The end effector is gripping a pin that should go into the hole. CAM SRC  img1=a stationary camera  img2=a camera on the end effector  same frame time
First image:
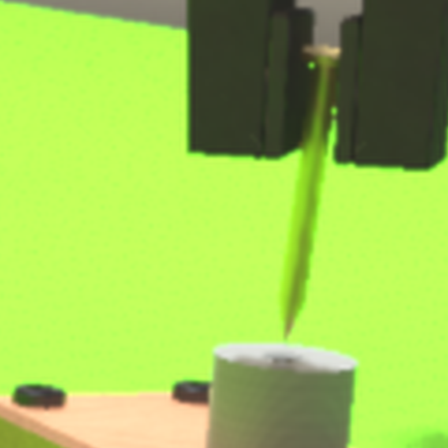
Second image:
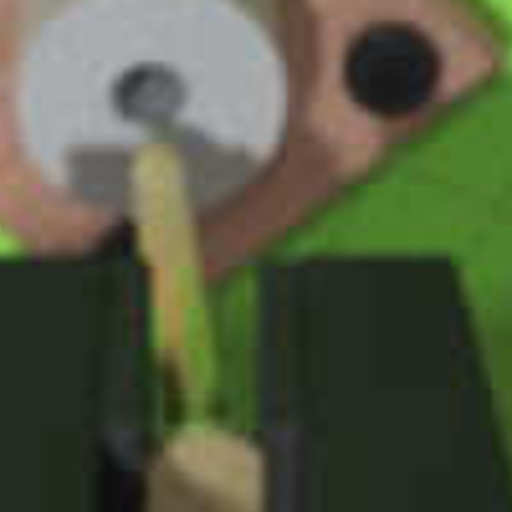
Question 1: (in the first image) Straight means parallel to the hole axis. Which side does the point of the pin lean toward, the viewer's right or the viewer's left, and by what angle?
The viewer's left, 3°
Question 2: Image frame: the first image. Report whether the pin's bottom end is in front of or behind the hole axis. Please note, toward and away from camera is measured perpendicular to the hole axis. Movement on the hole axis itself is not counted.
in front
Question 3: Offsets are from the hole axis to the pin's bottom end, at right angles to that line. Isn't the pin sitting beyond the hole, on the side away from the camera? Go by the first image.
No
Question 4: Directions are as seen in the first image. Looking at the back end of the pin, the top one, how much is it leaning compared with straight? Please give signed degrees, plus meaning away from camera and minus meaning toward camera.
-3°
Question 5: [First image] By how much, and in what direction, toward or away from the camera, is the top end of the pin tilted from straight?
3° toward the camera
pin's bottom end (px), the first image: (285, 341)
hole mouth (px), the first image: (285, 356)
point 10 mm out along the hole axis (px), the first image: (294, 264)
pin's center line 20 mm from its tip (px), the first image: (313, 157)
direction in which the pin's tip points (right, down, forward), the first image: [-0.15, 0.98, 0.16]
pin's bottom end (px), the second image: (151, 132)
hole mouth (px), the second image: (150, 101)
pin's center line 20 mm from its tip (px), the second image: (183, 345)
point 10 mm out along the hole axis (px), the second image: (154, 192)
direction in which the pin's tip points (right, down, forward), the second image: [-0.10, -0.40, 0.91]
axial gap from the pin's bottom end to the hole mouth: 1.9 mm
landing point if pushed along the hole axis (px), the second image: (150, 115)
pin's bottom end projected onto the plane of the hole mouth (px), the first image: (284, 358)
